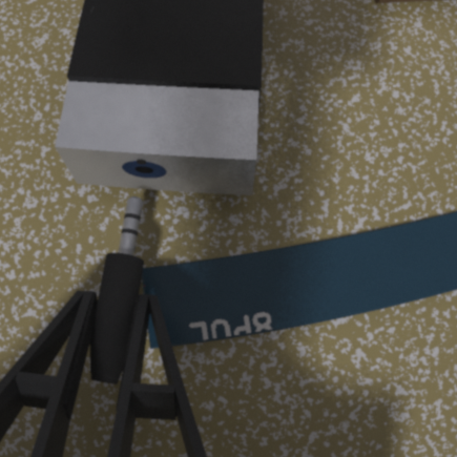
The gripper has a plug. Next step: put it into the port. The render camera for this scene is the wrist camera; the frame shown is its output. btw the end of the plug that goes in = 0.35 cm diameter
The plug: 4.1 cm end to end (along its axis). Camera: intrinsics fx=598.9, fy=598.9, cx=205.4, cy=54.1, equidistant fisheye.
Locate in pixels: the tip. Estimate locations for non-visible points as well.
x=135, y=198

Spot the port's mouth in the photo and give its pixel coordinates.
x=144, y=169

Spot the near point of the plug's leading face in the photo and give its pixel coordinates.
x=136, y=196

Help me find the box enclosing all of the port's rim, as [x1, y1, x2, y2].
[134, 166, 153, 173]

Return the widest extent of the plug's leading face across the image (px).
11

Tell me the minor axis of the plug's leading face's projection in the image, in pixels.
4

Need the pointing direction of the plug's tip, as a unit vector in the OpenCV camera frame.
[0.12, -0.81, 0.57]

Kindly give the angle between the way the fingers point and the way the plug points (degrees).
34

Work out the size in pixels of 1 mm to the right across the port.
4.6

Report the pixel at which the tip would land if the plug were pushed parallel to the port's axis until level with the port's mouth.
x=138, y=176

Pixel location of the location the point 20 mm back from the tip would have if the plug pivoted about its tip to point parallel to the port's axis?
x=125, y=286

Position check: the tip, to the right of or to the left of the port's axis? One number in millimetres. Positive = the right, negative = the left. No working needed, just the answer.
-1.0

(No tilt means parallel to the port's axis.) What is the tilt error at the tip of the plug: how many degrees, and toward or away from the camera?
2° away from the camera

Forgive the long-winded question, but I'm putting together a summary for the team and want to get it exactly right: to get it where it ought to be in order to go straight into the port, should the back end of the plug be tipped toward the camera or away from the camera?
Away

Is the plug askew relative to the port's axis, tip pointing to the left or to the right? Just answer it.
Right

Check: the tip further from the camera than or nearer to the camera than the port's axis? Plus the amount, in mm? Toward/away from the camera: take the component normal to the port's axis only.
4.4 mm further

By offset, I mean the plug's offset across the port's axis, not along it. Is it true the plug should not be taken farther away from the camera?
Yes
